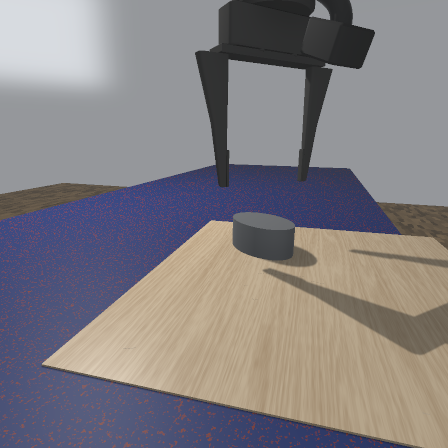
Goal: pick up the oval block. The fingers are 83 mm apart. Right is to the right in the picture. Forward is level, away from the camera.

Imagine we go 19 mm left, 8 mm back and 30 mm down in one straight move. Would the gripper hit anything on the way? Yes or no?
No
